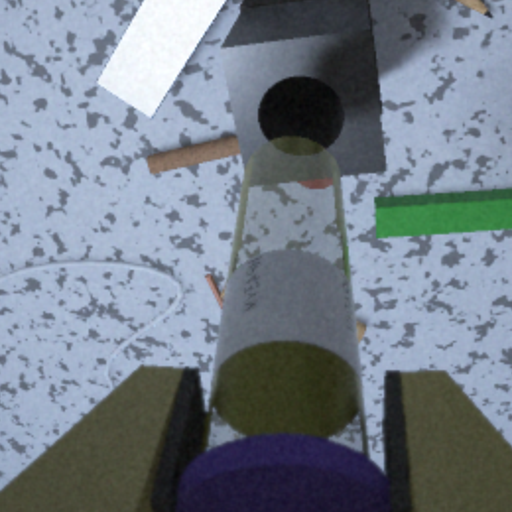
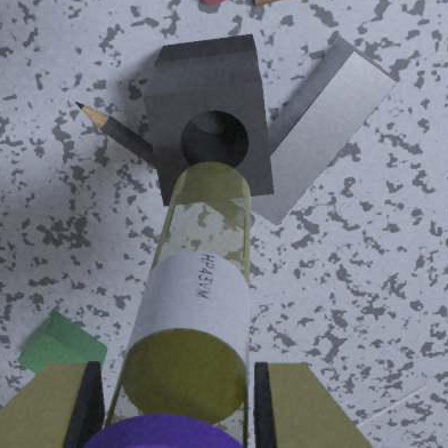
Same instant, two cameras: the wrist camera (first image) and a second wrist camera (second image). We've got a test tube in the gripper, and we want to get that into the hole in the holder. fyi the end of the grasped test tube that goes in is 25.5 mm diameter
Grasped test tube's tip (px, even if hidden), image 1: [292, 179]
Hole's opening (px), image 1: [300, 116]
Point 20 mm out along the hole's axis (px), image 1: [297, 142]
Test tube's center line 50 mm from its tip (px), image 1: [289, 293]
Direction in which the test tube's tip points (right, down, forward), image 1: [-0.04, -0.36, 0.93]
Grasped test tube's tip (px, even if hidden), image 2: [212, 195]
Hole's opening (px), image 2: [214, 143]
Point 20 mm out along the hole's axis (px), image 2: [213, 163]
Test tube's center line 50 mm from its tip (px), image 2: [198, 288]
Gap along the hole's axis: 4.5 cm
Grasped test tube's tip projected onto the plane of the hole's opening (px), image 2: [213, 145]
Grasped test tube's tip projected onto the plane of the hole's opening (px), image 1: [301, 114]

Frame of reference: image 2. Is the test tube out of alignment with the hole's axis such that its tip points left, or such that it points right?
Right

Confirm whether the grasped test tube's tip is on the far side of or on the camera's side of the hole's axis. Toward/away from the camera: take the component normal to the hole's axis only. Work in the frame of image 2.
Far side

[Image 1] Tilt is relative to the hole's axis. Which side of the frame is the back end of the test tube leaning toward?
Right

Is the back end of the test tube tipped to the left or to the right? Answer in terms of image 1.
right
